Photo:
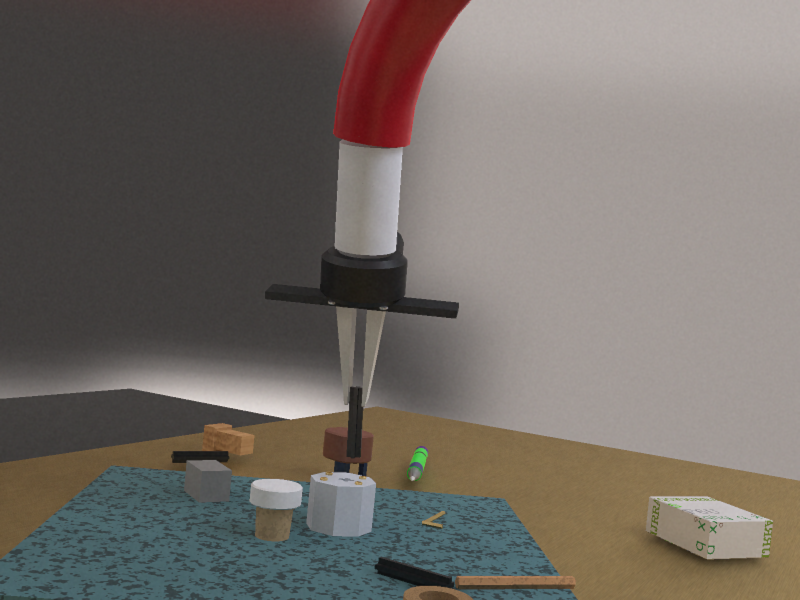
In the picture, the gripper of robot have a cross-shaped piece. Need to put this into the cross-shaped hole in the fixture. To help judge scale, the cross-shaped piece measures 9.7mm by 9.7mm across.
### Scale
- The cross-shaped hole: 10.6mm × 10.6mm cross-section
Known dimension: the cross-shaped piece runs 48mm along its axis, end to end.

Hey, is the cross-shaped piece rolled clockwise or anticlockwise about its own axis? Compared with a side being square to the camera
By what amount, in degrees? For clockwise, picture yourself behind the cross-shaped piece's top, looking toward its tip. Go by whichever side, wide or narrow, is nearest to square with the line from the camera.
Can't tell exactly from this view: probably between 28° clockwise and 5° anticlockwise. A closer look or another angle would help.

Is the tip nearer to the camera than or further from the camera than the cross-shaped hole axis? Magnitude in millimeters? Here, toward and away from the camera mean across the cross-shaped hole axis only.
Hard to tell from this view: somewhere between 9.0 mm nearer and 5.0 mm further. A closer look or another angle would help.

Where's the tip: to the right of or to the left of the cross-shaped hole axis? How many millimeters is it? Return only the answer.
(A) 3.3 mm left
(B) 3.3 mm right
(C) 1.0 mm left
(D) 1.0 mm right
B

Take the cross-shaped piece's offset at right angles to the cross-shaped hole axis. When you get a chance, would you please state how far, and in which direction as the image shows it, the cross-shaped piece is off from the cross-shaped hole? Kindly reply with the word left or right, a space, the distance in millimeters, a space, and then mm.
right 3.3 mm

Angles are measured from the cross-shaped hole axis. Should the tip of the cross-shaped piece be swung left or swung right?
It should be swung left.

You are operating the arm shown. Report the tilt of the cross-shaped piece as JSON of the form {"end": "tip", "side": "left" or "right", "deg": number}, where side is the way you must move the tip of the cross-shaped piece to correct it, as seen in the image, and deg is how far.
{"end": "tip", "side": "left", "deg": 3}

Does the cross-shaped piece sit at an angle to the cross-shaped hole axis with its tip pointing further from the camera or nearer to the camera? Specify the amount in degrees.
2° further

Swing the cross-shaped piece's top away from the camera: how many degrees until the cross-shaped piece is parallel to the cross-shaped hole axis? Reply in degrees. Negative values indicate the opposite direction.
2

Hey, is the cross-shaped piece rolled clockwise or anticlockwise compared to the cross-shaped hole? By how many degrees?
Can't tell exactly from this view: probably between 16° clockwise and 18° anticlockwise. I'd look again from closer, or from another side.

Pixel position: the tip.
(353, 456)

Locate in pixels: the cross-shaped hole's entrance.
(346, 479)

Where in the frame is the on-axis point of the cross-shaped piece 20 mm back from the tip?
(355, 428)

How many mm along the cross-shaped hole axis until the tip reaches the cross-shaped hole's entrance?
15.8 mm

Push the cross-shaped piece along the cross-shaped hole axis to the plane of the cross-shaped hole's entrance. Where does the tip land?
(351, 479)

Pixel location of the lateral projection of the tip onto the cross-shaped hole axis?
(348, 457)

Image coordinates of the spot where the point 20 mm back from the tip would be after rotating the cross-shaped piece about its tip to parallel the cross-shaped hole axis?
(356, 428)
